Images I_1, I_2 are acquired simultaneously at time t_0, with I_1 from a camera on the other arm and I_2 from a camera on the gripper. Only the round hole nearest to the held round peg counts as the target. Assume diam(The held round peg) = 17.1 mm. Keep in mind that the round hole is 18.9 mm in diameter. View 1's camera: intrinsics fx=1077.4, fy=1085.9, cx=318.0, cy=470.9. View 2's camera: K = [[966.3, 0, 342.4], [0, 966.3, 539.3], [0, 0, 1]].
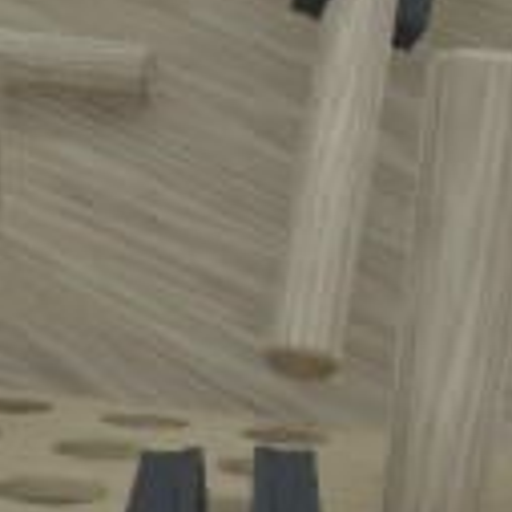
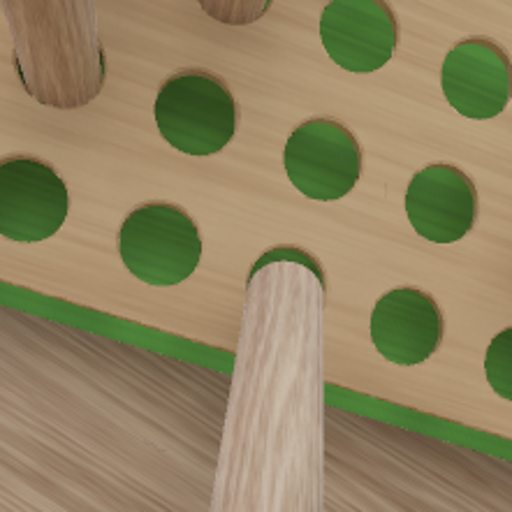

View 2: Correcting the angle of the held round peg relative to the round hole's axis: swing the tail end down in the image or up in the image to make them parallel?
Up

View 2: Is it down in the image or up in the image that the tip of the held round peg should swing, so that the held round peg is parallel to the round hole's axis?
Down

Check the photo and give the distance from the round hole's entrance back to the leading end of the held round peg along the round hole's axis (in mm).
14 mm

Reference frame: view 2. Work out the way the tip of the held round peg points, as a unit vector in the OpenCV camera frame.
[-0.01, -0.59, 0.81]

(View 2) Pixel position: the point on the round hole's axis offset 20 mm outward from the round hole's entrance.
x=302, y=273

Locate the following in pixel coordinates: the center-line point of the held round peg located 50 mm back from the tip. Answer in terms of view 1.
x=334, y=169

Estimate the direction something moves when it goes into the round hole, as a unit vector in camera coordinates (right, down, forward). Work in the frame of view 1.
[-0.09, 0.97, 0.23]

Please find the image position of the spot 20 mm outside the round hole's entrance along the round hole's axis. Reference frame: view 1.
x=293, y=342

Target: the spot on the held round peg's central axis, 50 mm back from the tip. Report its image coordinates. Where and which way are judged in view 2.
x=276, y=402

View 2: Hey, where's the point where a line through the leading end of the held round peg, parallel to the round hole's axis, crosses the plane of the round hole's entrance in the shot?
x=276, y=304

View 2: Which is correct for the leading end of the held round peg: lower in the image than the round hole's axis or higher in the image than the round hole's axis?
Lower

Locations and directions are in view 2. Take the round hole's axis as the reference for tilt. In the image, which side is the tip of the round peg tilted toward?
Right

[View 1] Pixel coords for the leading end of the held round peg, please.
x=300, y=367

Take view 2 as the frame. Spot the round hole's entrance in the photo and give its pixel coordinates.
x=288, y=286

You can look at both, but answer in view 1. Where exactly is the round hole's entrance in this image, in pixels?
x=285, y=435

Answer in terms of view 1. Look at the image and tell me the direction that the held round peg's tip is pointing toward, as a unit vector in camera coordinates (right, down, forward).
[-0.15, 0.94, -0.31]

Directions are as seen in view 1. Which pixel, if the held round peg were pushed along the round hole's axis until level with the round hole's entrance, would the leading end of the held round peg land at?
x=295, y=431

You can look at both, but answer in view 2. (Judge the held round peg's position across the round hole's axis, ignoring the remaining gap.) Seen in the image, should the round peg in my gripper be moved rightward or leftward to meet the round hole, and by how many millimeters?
Rightward, 3 mm

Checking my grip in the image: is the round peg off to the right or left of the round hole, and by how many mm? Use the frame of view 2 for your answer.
Left, 3 mm

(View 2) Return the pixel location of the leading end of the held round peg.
x=285, y=296
